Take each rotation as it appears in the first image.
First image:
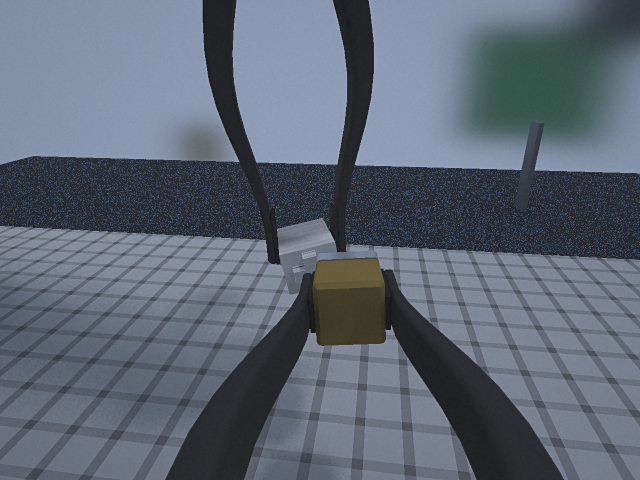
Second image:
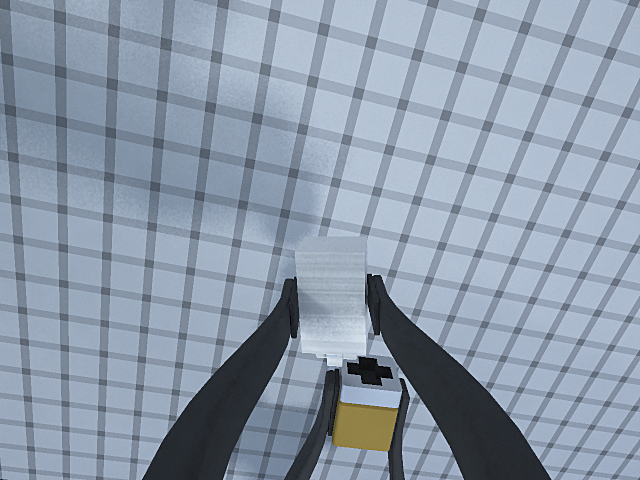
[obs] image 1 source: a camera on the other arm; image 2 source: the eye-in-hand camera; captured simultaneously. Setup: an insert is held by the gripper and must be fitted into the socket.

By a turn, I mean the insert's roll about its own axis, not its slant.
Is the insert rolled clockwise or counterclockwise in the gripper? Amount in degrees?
8° counterclockwise

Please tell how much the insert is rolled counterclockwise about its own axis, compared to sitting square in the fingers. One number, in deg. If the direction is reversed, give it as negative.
8
